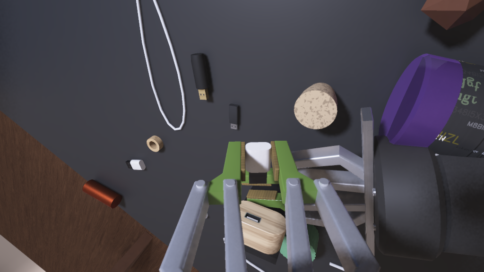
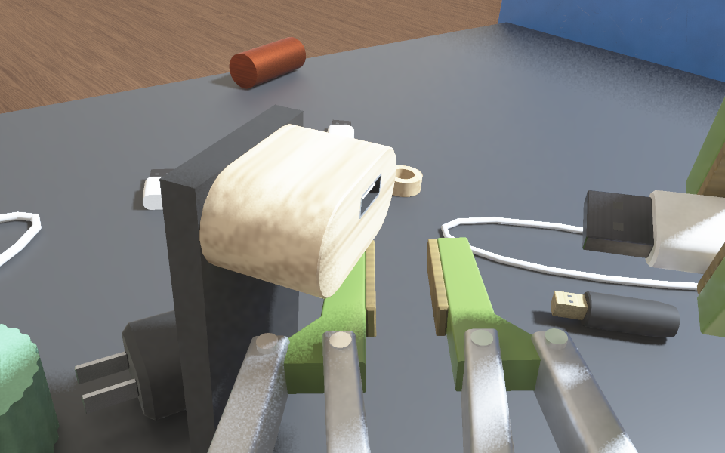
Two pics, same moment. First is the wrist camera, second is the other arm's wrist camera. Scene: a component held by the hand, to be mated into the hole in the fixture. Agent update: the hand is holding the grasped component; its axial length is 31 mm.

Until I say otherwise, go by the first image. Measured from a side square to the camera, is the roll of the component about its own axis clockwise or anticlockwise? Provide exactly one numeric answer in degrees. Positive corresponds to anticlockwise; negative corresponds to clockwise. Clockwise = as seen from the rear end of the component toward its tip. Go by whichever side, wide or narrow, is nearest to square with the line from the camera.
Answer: 4
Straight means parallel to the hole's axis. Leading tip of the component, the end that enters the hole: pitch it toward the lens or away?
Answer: Toward the lens
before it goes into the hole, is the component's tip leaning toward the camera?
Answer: no
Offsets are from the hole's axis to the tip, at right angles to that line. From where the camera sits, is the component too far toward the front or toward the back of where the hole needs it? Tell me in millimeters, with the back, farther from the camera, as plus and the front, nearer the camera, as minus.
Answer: -6.4 mm
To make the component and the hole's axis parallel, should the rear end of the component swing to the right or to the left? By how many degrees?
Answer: right, 7°
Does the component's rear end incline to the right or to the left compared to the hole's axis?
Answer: left
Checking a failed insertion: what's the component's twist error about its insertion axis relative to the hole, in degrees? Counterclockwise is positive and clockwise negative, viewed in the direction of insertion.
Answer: 22°
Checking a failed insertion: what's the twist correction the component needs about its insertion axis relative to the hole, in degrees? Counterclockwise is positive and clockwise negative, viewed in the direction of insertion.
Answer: -22°
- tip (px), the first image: [257, 181]
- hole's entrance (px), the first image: [252, 217]
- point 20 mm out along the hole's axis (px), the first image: [256, 200]
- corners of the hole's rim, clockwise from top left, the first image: [246, 212], [260, 218], [258, 222], [244, 216]
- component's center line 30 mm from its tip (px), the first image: [258, 146]
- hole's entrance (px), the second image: [370, 195]
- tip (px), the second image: [584, 219]
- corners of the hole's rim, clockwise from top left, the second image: [380, 175], [378, 192], [360, 216], [361, 197]
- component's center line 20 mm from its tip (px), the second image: [694, 232]
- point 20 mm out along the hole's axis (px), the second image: [457, 217]
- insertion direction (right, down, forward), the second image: [-0.93, -0.25, 0.27]
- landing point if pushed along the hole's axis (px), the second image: [373, 168]
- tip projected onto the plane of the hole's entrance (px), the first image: [249, 223]
